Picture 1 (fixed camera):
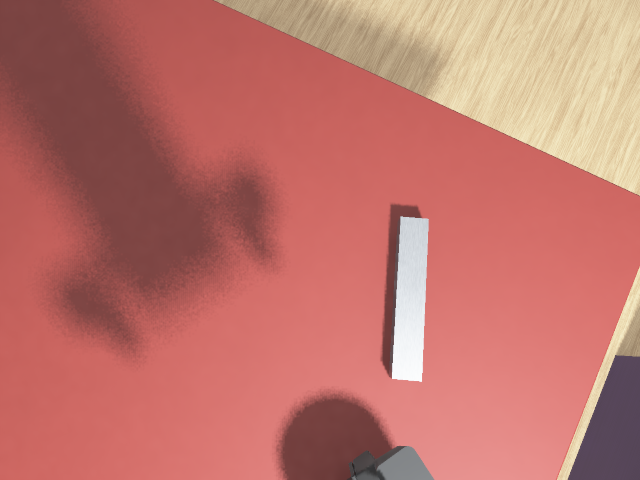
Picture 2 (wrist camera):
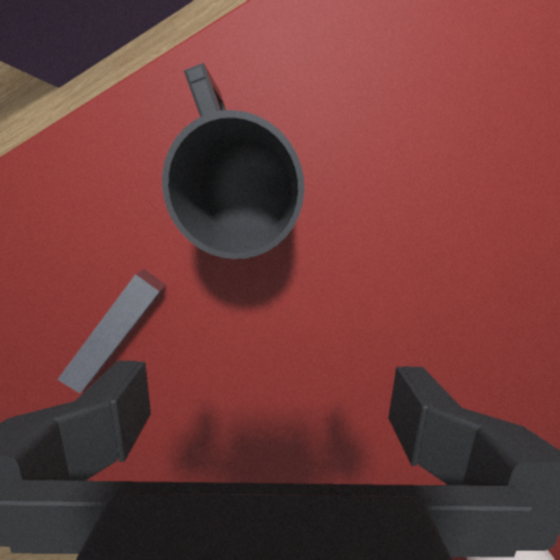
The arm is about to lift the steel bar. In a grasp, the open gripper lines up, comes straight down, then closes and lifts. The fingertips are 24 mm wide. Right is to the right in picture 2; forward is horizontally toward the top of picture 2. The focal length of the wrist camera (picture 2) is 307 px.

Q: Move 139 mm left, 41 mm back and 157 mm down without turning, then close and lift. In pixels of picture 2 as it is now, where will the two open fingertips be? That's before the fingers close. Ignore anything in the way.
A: (70, 320) and (174, 322)

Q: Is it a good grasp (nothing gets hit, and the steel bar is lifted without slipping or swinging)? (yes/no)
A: yes
